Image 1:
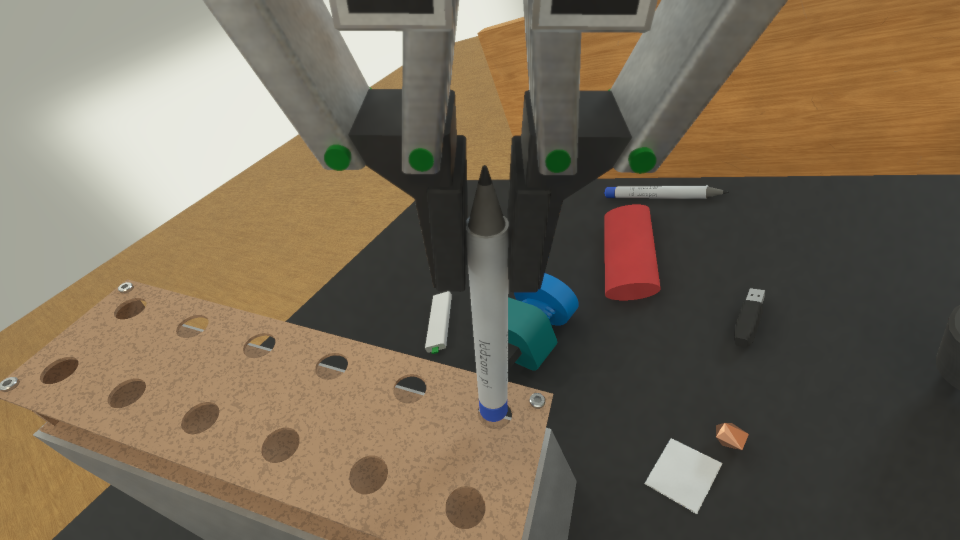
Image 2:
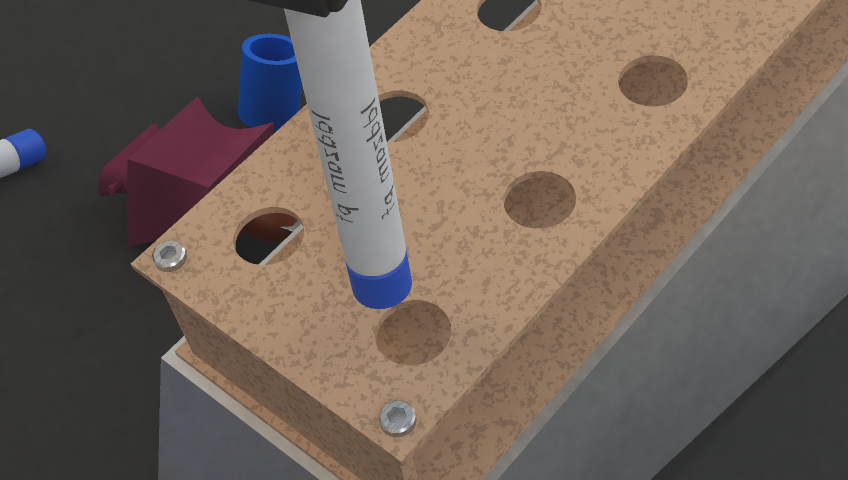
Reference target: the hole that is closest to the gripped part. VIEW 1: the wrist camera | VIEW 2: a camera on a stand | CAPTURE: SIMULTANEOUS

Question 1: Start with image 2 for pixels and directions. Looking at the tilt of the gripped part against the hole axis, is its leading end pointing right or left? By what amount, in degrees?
1° left
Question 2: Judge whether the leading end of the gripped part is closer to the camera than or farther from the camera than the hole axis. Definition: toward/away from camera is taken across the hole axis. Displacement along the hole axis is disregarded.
Farther
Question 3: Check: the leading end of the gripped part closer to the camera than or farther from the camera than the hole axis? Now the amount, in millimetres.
3.5 mm farther
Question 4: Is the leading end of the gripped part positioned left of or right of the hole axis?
Left
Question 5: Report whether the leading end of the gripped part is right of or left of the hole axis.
Left
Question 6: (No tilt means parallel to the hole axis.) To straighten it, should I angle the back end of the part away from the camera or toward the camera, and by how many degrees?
Toward the camera, 2 degrees
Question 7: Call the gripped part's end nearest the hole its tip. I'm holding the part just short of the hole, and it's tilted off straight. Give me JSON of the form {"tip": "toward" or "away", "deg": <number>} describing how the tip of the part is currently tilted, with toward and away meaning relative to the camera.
{"tip": "toward", "deg": 2}
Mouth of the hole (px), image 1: (495, 412)
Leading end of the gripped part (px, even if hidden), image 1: (493, 410)
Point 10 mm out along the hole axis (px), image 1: (495, 399)
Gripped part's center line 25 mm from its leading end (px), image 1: (492, 372)
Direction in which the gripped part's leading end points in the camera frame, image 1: [0.04, 0.72, 0.69]
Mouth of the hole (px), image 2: (412, 332)
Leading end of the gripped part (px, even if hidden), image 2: (382, 288)
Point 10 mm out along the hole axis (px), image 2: (405, 301)
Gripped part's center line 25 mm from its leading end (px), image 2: (362, 194)
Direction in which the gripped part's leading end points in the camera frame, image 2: [0.10, 0.62, 0.78]
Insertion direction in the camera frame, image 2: [0.12, 0.59, 0.80]
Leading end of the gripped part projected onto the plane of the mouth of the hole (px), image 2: (391, 320)
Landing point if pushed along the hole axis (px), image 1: (493, 423)
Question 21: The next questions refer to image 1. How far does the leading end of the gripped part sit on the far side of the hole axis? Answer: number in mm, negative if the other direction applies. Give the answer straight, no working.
-4.8
